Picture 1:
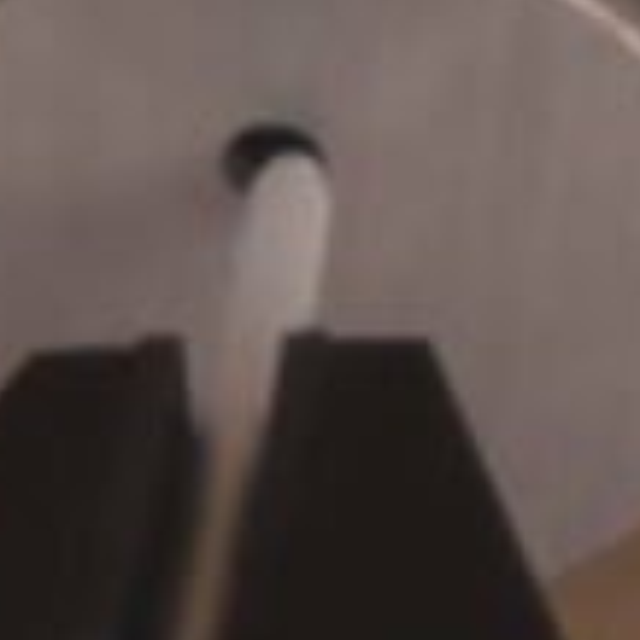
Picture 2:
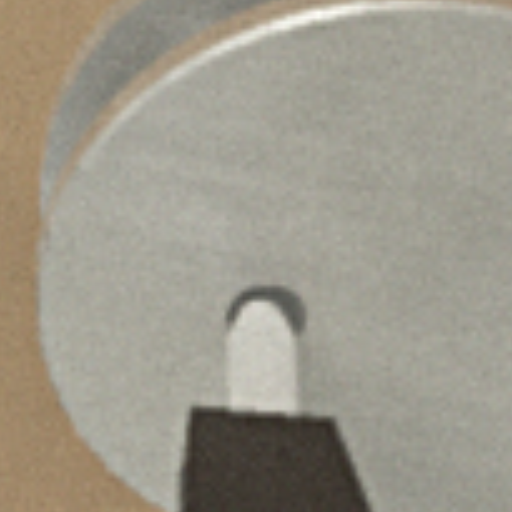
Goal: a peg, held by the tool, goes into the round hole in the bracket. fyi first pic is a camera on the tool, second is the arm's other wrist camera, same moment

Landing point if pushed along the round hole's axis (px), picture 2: [258, 300]
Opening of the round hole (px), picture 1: [273, 165]
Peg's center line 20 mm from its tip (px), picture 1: [244, 425]
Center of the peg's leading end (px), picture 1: [292, 175]
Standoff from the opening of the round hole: 1.8 mm
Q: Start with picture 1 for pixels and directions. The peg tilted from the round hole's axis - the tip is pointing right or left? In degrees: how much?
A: 3° left
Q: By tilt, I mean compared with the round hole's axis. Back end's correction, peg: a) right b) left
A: b
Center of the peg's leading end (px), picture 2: [260, 317]
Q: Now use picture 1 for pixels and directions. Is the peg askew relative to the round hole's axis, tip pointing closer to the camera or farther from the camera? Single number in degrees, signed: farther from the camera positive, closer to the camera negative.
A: +2
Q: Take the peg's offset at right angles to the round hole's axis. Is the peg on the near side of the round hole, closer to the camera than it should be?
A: Yes
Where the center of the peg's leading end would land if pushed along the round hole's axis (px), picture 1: [298, 154]
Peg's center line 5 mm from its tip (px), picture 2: [262, 362]
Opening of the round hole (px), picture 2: [267, 316]
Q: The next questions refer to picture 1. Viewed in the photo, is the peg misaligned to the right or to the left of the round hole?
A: Right
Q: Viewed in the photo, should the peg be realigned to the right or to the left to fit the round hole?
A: Left
